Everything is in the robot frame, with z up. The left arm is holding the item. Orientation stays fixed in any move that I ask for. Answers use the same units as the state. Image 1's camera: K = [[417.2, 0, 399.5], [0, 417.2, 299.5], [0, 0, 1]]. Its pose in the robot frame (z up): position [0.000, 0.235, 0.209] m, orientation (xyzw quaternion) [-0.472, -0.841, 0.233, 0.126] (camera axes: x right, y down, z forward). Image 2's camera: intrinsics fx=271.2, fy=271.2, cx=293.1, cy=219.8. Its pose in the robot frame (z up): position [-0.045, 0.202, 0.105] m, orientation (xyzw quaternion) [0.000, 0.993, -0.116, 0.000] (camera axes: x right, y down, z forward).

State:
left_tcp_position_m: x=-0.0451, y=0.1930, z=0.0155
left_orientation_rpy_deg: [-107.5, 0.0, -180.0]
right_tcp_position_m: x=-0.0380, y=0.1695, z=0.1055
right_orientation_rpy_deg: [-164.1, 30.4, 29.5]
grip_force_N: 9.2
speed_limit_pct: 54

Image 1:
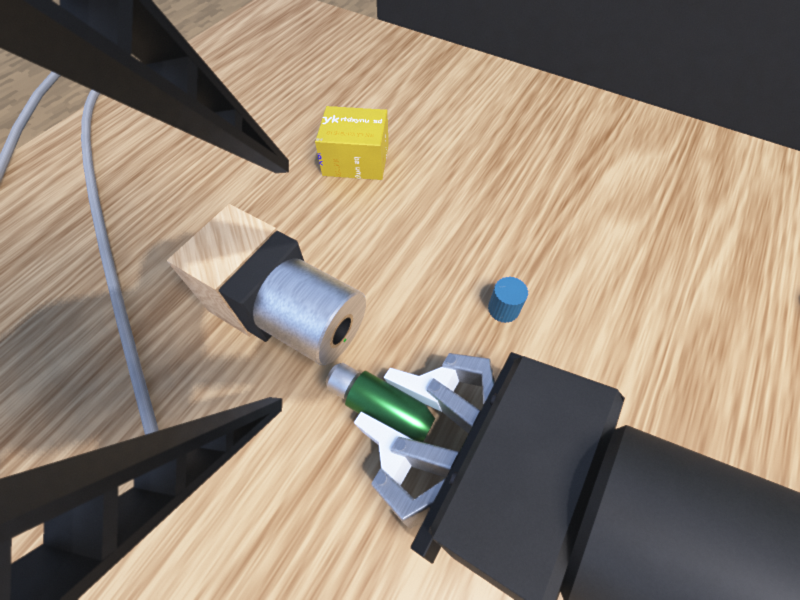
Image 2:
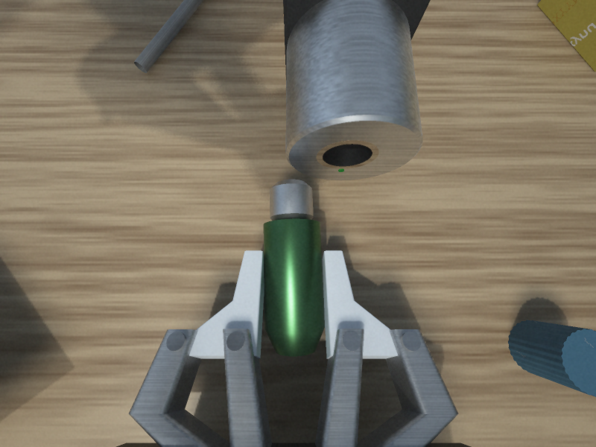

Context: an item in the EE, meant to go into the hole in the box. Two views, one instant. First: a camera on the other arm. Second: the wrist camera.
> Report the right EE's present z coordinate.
0.1055
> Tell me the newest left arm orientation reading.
[-107.5, 0.0, -180.0]
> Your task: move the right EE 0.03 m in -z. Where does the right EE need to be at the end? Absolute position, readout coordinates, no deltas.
x=-0.0380, y=0.1695, z=0.0755
